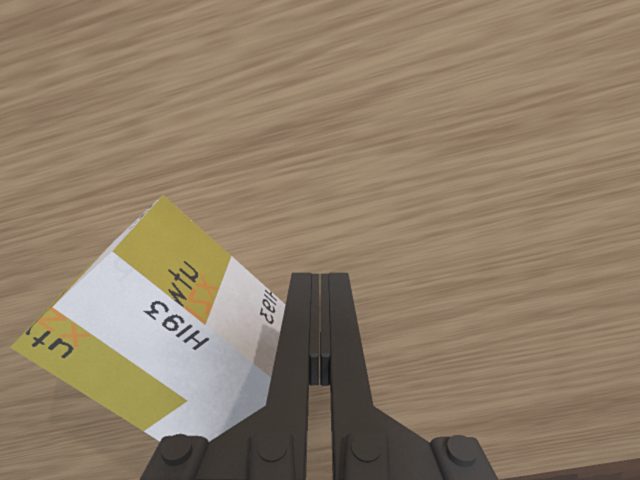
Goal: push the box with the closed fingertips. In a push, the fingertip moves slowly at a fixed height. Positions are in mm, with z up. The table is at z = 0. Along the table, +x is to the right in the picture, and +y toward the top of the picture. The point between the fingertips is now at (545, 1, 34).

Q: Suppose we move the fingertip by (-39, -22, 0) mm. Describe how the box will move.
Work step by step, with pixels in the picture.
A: The push goes from (320, 286) to (194, 346).
In the picture, it goes mostly left.
The center of mass is at (176, 329). Projected to the push's height, it's at (161, 360).
The push's line passes through the center of mass.
Pushing left, through the center of mass, slides it with almost no turn.
Answer: It slides along with almost no turn.

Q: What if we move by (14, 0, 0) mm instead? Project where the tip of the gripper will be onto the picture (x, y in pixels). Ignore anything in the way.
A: (370, 286)
